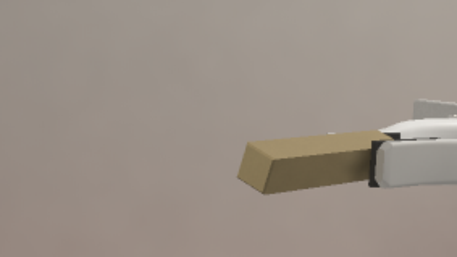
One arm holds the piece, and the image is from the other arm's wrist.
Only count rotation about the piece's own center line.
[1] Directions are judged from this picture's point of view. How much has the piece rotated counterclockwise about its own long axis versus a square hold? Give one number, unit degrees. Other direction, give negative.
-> -19
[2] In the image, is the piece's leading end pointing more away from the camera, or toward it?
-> toward
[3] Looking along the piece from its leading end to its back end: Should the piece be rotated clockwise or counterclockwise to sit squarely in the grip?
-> counterclockwise
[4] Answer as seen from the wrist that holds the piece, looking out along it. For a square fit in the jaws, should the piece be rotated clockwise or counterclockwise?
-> clockwise
